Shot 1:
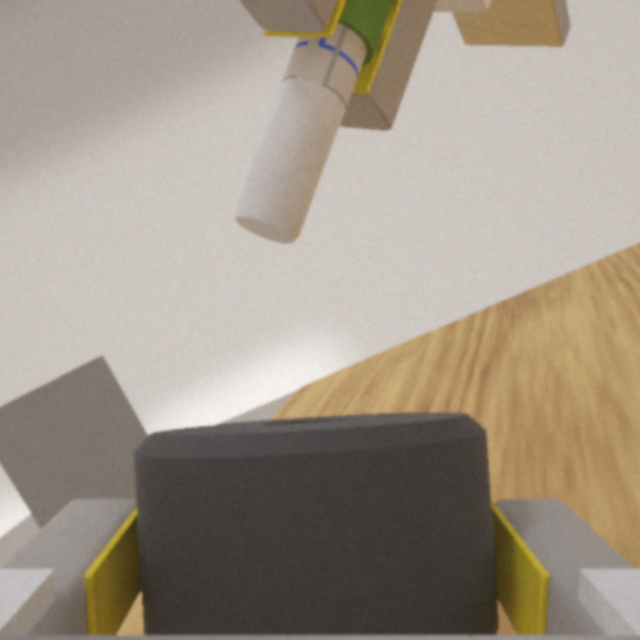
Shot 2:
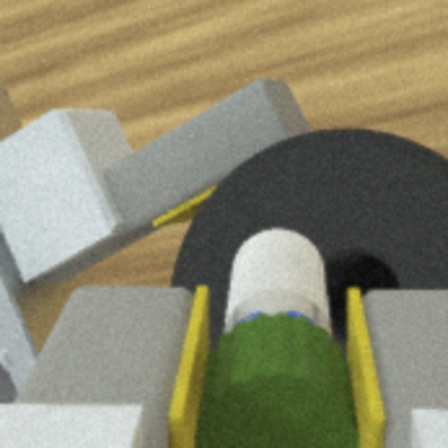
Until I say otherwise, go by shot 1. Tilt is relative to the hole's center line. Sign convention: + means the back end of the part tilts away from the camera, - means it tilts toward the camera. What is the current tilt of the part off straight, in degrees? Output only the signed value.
+2

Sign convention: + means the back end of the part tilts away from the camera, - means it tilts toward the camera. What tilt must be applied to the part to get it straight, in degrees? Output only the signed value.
-2

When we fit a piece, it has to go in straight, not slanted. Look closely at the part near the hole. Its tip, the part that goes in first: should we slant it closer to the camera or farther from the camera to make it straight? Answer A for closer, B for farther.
B

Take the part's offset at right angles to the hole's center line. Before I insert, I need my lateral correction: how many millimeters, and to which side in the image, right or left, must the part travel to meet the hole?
4.2 mm, right

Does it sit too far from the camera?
No.

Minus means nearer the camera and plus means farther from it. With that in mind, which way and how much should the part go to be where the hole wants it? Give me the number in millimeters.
+2.1 mm

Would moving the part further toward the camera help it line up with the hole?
No

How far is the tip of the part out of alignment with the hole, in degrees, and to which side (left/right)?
23 degrees, left
